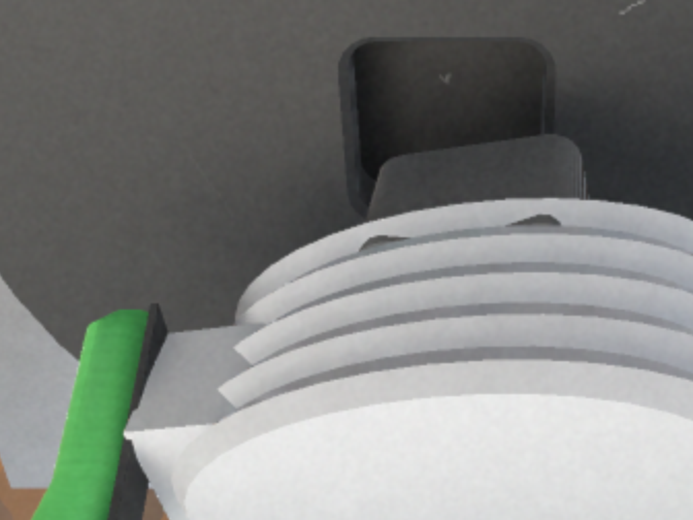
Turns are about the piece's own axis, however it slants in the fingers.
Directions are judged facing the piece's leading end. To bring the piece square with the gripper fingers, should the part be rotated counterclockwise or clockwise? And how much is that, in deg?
counterclockwise, 12°

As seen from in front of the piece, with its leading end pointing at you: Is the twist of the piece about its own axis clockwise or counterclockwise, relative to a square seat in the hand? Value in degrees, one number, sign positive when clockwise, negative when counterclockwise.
+12

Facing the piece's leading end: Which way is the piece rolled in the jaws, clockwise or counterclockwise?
clockwise
